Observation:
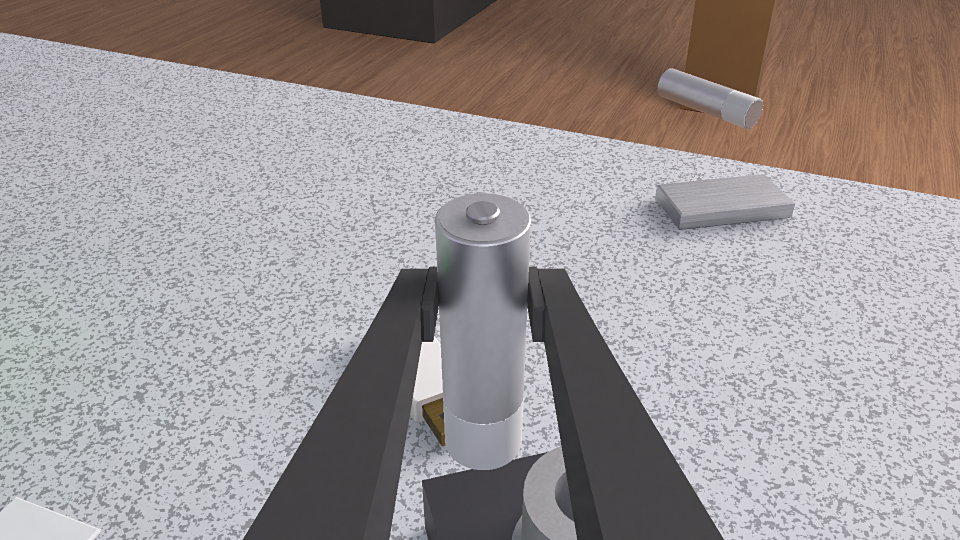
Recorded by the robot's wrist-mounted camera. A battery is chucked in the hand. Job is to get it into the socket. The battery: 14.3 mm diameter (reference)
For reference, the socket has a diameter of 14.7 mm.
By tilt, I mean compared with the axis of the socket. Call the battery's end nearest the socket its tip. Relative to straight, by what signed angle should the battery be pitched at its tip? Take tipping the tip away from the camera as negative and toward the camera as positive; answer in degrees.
+2°
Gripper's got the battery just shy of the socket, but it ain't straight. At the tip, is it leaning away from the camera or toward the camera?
Away
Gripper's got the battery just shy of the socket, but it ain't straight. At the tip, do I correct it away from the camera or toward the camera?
Toward
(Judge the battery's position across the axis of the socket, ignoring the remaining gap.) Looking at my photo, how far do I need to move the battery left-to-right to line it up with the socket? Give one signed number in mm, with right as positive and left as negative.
+21.1 mm
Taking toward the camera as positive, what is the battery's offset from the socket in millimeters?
-4.5 mm
